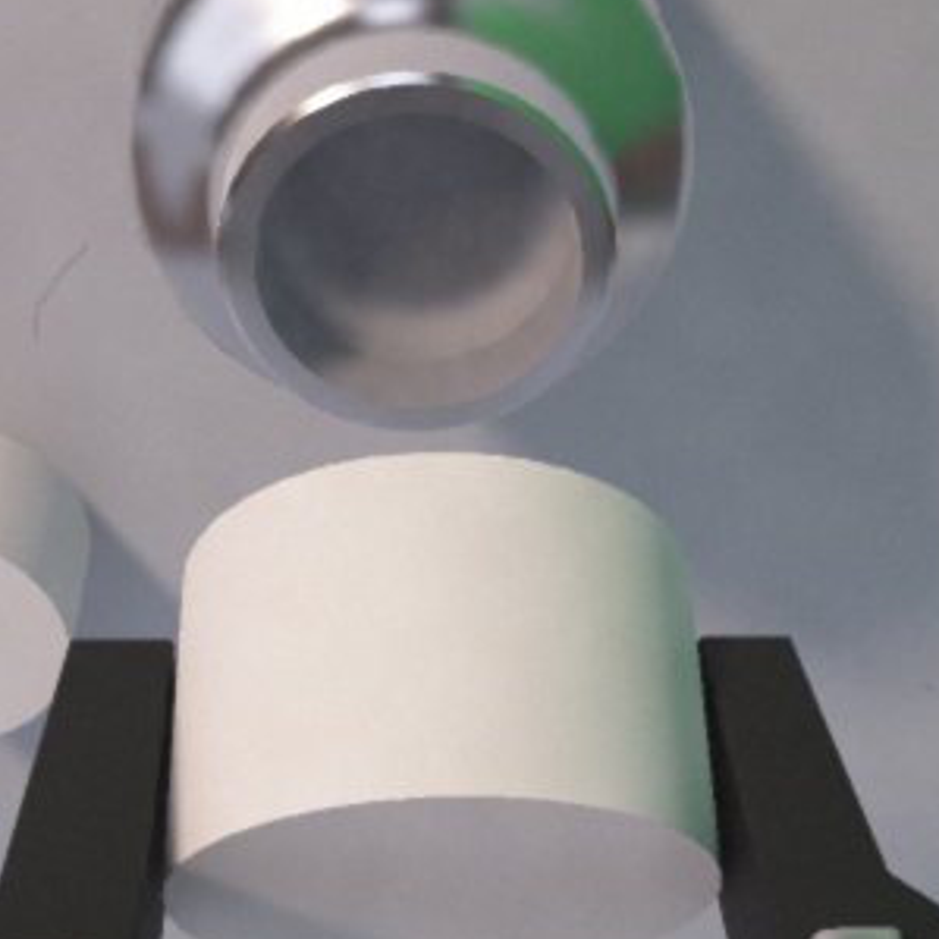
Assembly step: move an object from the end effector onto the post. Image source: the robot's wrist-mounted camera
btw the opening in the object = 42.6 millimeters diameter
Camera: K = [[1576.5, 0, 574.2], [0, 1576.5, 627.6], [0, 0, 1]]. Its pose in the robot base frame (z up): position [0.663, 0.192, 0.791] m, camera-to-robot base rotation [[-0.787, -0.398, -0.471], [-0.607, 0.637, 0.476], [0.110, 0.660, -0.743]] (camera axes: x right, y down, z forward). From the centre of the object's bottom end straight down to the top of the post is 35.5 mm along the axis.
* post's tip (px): x=420, y=270
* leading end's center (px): x=439, y=593
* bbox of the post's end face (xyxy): [225, 83, 609, 429]
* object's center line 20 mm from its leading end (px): x=443, y=788
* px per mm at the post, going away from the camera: 8.5
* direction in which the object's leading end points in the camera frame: [-0.06, -0.88, 0.47]
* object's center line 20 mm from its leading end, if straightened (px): x=450, y=744
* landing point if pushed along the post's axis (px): x=425, y=388
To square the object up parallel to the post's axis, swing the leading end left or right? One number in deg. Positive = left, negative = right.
3
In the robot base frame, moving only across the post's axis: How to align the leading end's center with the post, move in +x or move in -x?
+x
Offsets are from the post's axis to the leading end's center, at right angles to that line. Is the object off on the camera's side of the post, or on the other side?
the other side
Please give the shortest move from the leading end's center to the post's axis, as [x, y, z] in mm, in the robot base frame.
[8.6, -11.9, 0.0]
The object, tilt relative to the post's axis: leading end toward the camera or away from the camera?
toward
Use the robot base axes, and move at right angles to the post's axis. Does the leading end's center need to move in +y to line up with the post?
no
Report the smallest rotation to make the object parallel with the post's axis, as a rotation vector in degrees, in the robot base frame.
[17, 10, 0]
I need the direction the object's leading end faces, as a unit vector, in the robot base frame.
[0.17, -0.30, -0.94]
